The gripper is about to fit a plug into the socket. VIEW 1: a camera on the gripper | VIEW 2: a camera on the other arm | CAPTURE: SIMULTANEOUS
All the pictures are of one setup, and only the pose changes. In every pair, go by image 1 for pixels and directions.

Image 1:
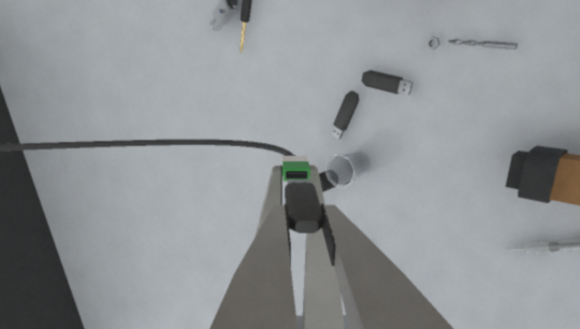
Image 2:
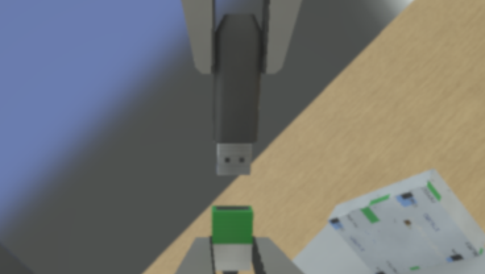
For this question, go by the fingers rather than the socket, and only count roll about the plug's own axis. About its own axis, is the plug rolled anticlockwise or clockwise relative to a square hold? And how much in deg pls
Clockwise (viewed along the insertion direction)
0°
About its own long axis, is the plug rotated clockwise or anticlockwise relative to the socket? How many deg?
0°
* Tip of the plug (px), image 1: [298, 183]
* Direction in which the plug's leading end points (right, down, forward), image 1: [-0.01, -0.45, 0.89]

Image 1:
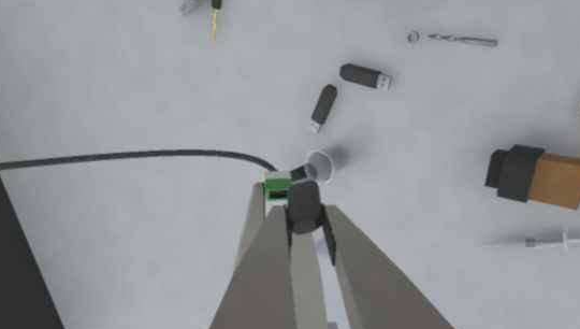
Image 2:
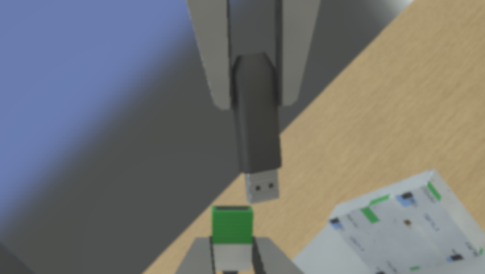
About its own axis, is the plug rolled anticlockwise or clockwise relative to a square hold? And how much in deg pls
Anticlockwise, 17°
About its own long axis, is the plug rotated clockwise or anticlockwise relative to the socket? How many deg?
Anticlockwise, 17°
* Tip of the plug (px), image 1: [303, 182]
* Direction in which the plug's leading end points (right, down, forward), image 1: [0.06, -0.46, 0.89]

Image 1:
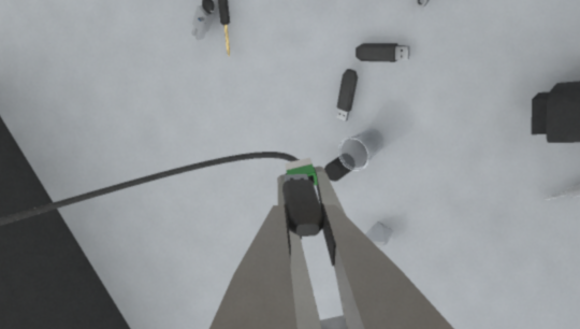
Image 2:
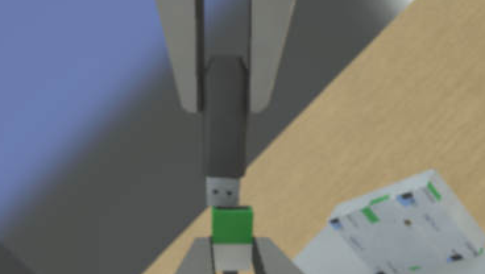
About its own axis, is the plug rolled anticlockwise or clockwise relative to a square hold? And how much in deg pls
0°
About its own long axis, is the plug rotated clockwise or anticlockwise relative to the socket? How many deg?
Clockwise, 13°
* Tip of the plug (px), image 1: [295, 178]
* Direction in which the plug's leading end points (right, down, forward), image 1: [-0.05, -0.52, 0.85]

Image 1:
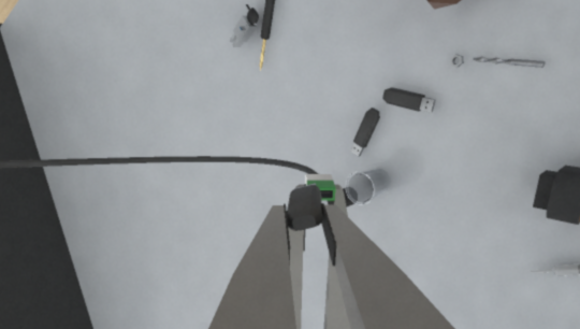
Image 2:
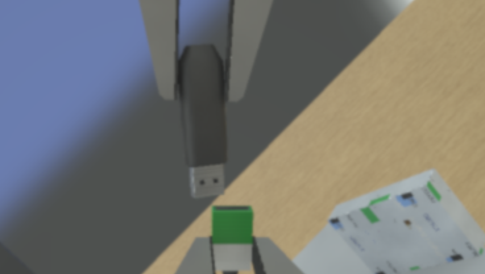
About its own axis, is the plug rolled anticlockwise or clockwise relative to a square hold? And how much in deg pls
Anticlockwise, 15°
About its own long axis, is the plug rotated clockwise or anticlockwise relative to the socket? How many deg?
Anticlockwise, 15°
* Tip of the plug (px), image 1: [305, 189]
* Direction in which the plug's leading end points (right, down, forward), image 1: [0.09, -0.35, 0.93]

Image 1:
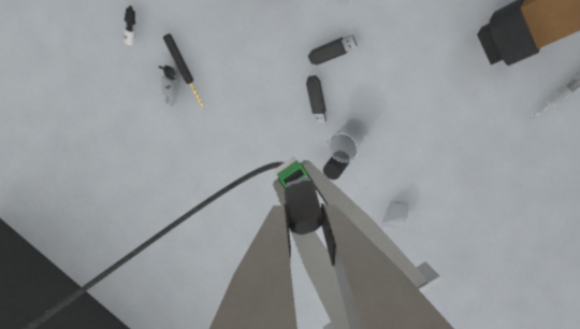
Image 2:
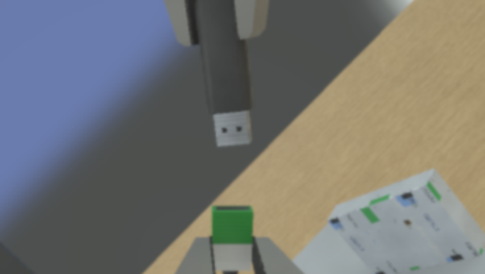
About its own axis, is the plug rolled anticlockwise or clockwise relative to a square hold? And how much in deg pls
Anticlockwise, 18°
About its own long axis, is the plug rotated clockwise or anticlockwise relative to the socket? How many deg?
Clockwise, 15°
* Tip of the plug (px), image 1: [298, 183]
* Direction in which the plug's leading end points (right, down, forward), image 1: [-0.01, -0.45, 0.89]
